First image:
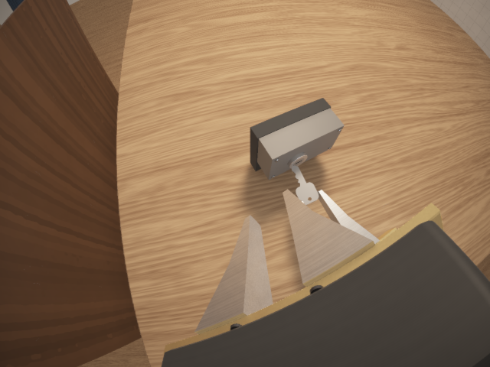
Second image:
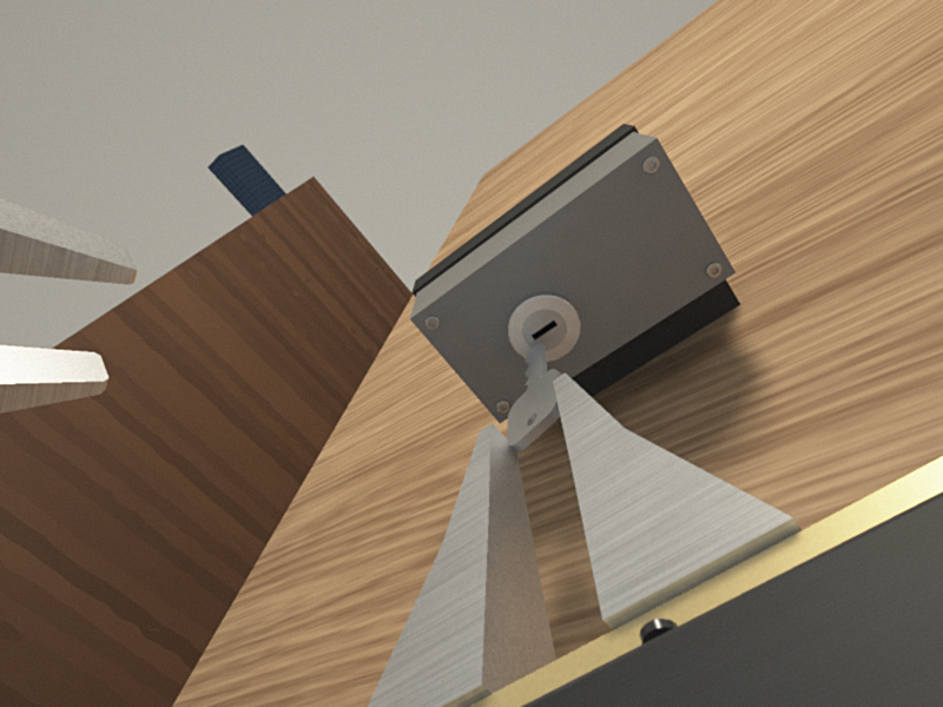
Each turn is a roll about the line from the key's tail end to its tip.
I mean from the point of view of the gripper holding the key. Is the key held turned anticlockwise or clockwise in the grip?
anticlockwise
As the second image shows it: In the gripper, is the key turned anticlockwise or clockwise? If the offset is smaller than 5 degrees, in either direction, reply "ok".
anticlockwise
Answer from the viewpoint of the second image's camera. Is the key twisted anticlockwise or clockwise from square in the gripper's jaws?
anticlockwise
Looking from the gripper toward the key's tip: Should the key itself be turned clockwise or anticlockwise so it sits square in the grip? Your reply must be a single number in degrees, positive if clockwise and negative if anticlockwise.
12
